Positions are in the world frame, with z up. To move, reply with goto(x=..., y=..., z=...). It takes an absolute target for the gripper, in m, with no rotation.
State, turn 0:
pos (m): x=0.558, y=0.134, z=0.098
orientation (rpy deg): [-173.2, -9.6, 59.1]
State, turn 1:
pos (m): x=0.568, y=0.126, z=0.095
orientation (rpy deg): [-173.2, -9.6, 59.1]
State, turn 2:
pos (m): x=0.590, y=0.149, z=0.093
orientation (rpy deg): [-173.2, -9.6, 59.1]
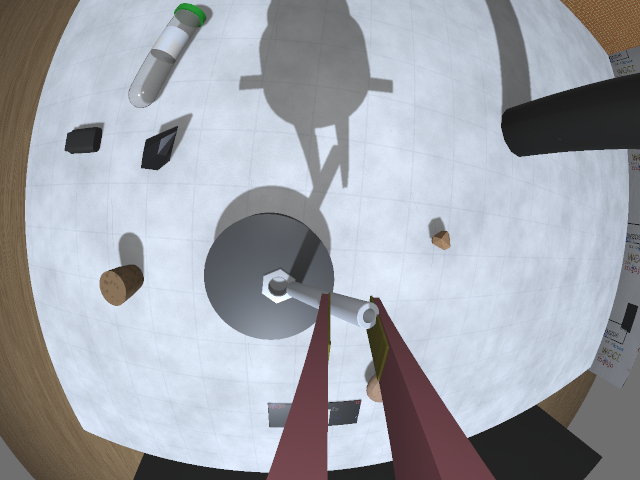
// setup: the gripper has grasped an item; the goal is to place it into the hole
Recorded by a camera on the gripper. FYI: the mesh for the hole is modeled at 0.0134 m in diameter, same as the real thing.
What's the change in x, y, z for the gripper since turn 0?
x=0.032, y=0.015, z=-0.005
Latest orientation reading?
[-173.2, -9.6, 59.1]
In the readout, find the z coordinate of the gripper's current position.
0.093 m
